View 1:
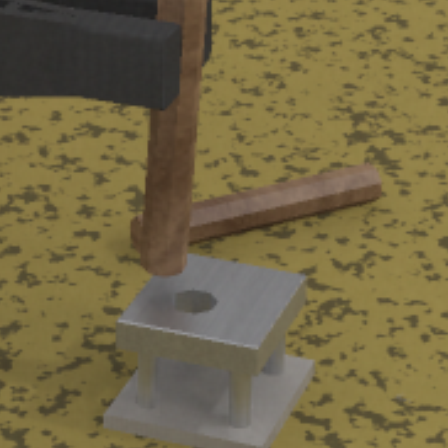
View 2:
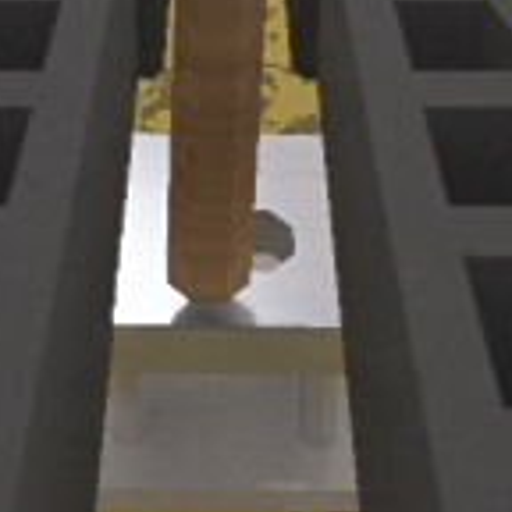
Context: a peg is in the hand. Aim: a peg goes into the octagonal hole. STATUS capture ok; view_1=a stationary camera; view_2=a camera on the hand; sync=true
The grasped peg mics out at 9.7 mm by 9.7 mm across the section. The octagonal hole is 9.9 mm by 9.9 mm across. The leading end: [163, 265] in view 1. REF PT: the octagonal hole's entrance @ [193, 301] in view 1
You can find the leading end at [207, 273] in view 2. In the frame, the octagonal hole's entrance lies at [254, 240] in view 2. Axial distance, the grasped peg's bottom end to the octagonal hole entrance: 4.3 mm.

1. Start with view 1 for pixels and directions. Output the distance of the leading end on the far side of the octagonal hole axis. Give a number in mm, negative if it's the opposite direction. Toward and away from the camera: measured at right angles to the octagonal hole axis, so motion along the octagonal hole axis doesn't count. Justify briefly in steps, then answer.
View 1: leading end at [163, 265], octagonal hole at [193, 301]
View 2: leading end at [207, 273], octagonal hole at [254, 240]
Let g be the gap along the axis, d the offset away from view 1's camera, and s the offset to the right in view 1
s ≈ -6.9 mm
In view 1 it looks 7.8 mm out along the axis: 0.87 g + 0.49 d = 7.8
In view 2 it looks -5.4 mm across the axis (right is positive): -0.93 d - 0.36 s = -5.4
Solving: g = 4.2 mm, d = 8.5 mm
=> 8.5

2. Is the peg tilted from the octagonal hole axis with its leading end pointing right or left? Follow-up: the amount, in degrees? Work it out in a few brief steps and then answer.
Leading end at [163, 265]
50 mm back along its center line: [177, 66]
If it were straight, that would be at [164, 59]
The difference has a component of 13.1 px right
At about 4.67 px/mm, that's 13.1 / 4.67 = 2.8 mm
Its tail end leans asin(2.8 / 50) = 3° that way, so its leading end points left
=> left, 3 deg

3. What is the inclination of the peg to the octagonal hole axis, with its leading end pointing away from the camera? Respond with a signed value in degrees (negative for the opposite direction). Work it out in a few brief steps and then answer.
If it were straight, the peg would be seen about 61° from end-on
It's seen about 58° from end-on
Its tail end leans 61 - 58 = 3° closer to the camera, so its leading end points farther from the camera
=> 3
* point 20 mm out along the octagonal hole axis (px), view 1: [195, 220]
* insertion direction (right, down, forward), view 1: [-0.01, 0.93, 0.36]
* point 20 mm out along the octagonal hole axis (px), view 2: [255, 107]
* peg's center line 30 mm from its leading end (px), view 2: [217, 42]
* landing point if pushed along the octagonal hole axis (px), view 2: [207, 301]
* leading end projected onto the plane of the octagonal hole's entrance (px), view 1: [163, 282]
